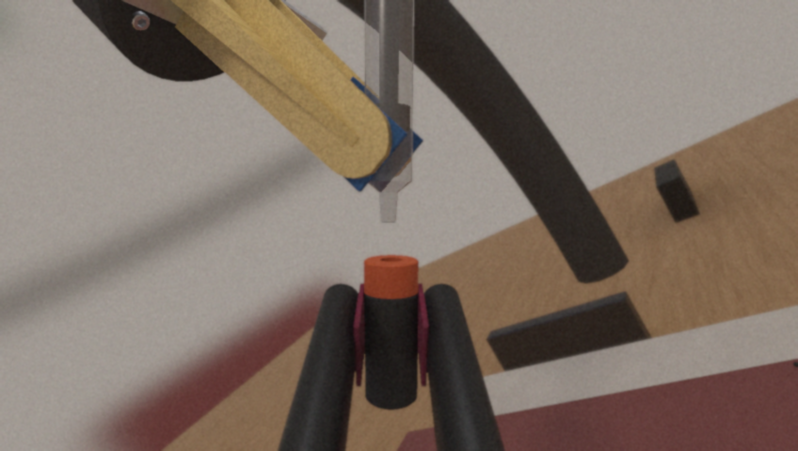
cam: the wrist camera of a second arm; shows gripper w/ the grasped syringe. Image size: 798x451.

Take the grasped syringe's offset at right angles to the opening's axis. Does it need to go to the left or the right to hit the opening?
right
